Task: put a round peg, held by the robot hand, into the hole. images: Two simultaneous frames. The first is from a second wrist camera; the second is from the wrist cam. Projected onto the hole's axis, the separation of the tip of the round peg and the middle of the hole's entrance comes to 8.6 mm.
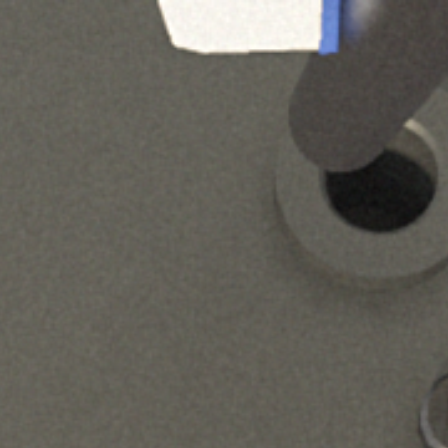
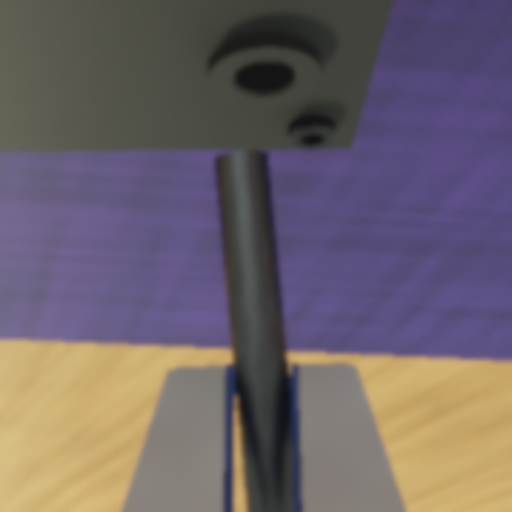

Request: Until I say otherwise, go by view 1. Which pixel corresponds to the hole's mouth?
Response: (381, 174)
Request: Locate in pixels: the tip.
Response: (341, 114)
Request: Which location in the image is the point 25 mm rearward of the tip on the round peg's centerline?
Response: (413, 5)
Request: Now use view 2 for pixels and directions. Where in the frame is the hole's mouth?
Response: (265, 79)
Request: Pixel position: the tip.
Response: (241, 155)
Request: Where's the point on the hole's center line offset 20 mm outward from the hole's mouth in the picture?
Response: (275, 251)
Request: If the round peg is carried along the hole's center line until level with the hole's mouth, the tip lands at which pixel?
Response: (237, 85)
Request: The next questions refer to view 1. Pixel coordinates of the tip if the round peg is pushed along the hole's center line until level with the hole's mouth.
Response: (329, 190)
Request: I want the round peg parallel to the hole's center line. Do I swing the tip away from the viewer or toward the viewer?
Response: toward
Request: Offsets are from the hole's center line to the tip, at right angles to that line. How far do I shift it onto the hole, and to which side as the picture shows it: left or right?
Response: 2.8 mm to the right
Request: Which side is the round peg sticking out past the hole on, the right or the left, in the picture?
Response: left
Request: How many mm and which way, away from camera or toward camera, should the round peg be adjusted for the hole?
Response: 1.4 mm away from the camera.
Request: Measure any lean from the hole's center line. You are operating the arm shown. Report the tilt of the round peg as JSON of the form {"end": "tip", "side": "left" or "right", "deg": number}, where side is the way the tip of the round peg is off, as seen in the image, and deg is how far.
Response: {"end": "tip", "side": "left", "deg": 5}
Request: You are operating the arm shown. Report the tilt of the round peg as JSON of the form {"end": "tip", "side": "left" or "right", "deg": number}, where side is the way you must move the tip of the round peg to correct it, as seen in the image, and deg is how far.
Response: {"end": "tip", "side": "right", "deg": 5}
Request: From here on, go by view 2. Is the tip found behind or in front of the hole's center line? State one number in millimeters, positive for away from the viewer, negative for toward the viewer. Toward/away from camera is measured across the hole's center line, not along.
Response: +1.0
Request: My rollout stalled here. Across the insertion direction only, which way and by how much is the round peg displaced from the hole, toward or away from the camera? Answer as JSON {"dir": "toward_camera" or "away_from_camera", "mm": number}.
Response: {"dir": "away_from_camera", "mm": 1.0}
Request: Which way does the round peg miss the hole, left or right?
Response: left
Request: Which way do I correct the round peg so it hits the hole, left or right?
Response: right
